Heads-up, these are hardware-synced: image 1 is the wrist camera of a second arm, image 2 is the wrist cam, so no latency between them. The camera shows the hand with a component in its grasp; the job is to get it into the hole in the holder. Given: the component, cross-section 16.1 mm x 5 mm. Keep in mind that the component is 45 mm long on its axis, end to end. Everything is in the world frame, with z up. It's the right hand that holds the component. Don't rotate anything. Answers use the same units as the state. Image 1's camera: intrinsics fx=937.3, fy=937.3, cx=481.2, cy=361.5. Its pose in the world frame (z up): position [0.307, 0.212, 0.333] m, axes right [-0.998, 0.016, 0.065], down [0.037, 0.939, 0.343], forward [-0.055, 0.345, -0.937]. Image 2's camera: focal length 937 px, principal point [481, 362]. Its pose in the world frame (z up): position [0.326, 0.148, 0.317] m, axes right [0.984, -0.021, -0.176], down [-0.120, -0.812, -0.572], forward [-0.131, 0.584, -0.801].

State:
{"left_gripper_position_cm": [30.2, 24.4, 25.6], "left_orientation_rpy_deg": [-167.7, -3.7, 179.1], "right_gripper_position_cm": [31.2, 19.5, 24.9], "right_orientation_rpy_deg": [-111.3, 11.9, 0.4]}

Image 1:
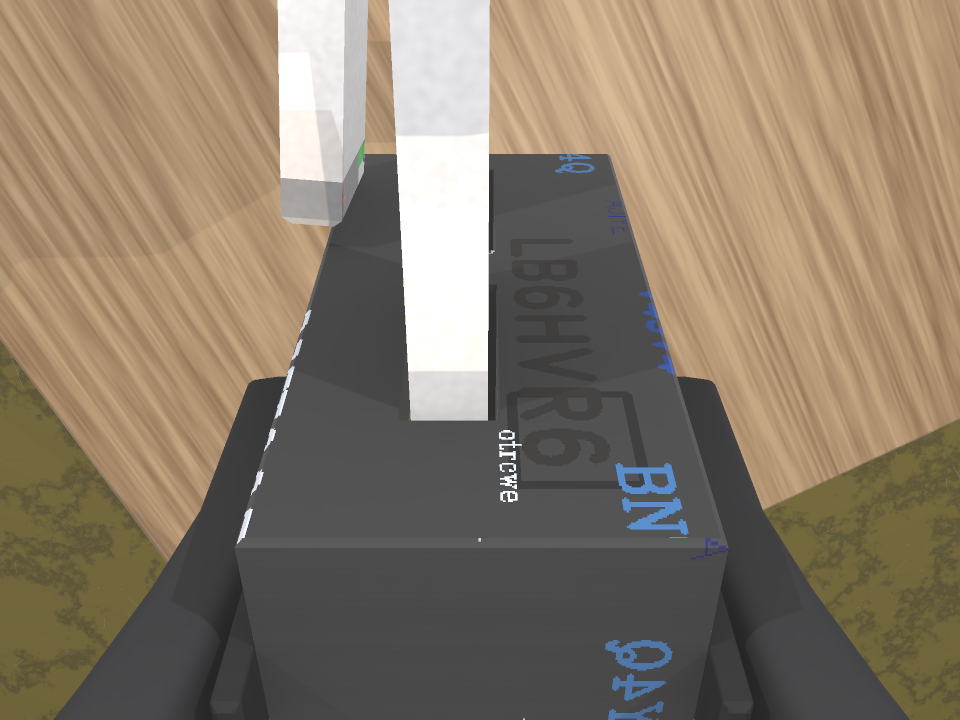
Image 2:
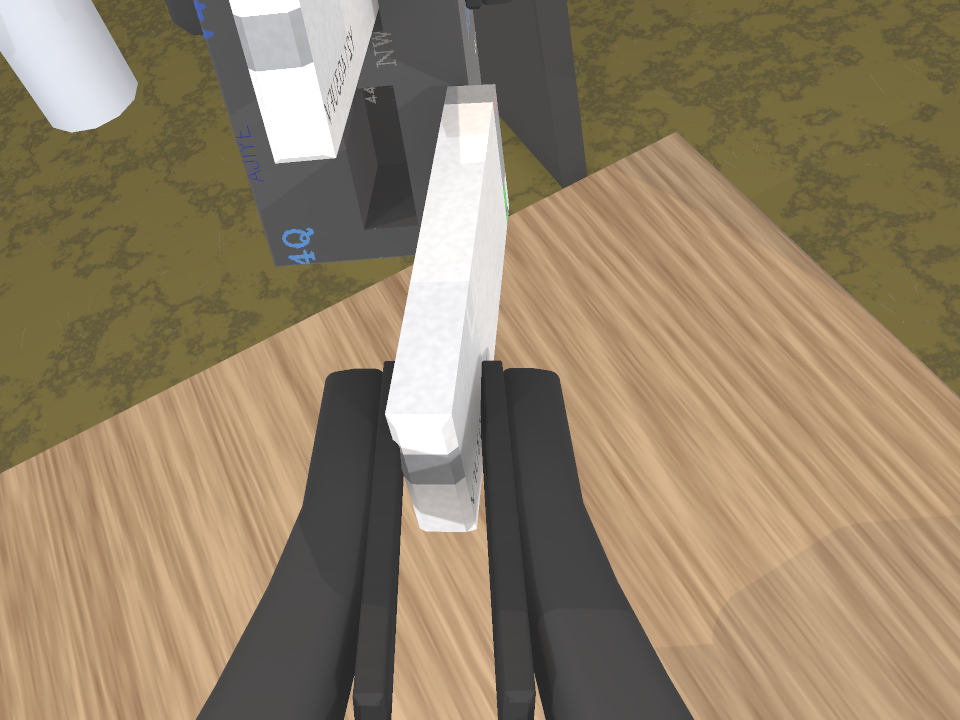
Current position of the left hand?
[30.2, 24.4, 25.6]

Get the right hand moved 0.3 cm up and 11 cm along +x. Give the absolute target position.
[42.2, 19.5, 25.2]
